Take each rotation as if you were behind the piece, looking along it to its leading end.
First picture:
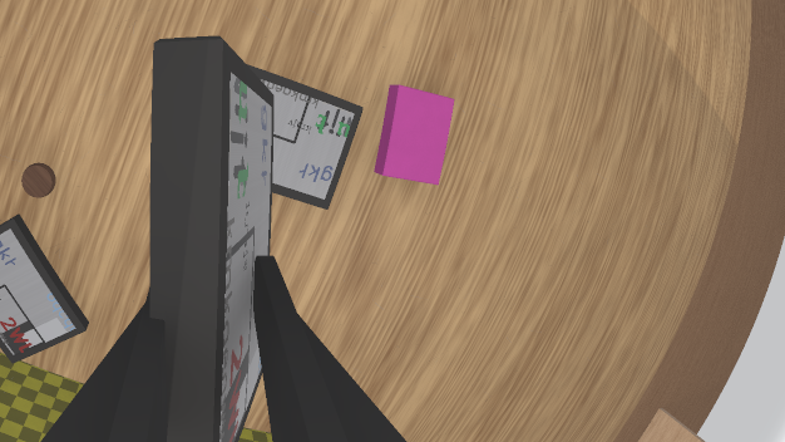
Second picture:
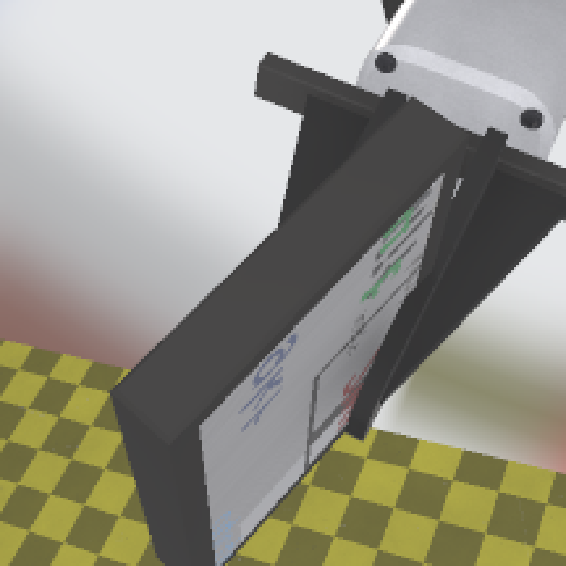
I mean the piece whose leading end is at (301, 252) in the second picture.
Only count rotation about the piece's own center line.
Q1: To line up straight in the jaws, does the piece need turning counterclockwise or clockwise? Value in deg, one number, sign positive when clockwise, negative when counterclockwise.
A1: 16
